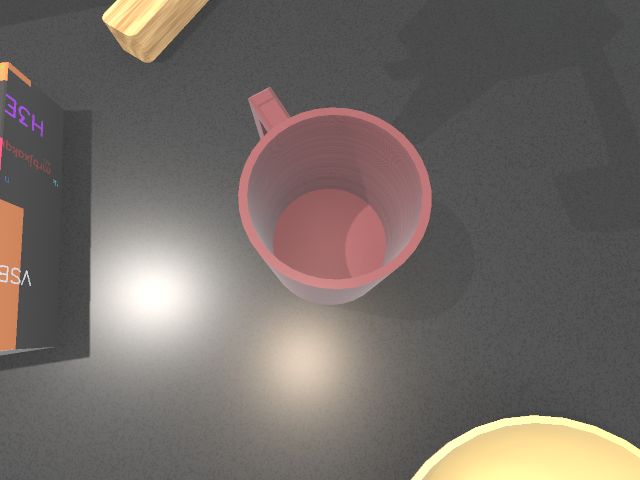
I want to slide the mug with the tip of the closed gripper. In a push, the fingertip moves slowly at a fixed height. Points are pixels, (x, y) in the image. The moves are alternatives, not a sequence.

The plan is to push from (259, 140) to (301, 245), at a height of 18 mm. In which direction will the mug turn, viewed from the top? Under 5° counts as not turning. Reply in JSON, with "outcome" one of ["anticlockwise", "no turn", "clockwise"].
{"outcome": "anticlockwise"}

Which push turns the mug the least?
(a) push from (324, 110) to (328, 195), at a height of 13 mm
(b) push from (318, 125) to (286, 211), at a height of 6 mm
(a)

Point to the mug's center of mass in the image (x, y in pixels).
(324, 217)

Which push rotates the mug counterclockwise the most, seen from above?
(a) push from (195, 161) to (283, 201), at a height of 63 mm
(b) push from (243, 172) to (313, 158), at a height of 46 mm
(a)

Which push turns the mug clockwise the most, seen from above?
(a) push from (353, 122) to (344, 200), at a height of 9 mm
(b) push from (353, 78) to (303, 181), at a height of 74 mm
(a)
